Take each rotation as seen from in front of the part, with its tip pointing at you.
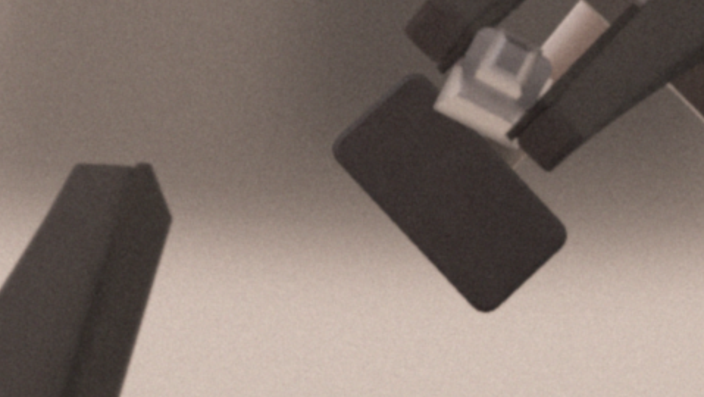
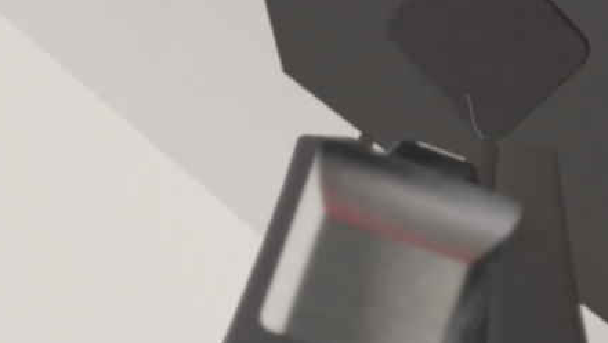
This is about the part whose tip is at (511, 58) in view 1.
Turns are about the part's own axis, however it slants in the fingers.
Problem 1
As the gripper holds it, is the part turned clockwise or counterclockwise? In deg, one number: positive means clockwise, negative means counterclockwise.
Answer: -17
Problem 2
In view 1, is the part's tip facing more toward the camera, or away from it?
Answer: toward
